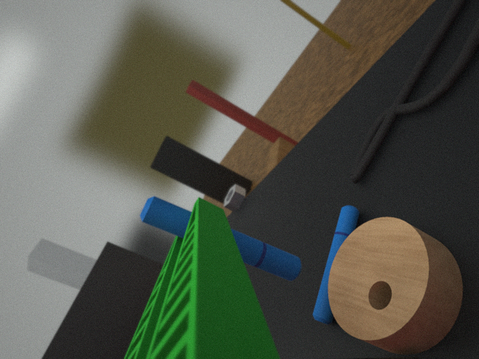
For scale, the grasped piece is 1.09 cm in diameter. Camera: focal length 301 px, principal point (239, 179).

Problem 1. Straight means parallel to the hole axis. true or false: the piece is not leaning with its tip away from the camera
true
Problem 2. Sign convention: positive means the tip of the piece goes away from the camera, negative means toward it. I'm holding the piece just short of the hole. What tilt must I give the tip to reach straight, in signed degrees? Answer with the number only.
2
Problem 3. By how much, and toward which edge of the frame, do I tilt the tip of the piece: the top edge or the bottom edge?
2° toward the bottom edge
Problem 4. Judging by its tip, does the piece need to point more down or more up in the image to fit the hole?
down
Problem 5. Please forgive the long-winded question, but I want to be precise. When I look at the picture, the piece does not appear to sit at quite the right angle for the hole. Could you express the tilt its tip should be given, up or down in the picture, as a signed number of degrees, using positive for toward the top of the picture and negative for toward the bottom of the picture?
-2°
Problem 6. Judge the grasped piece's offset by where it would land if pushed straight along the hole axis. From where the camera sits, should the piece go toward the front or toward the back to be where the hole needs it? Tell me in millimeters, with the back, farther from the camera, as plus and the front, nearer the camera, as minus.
-16.0 mm
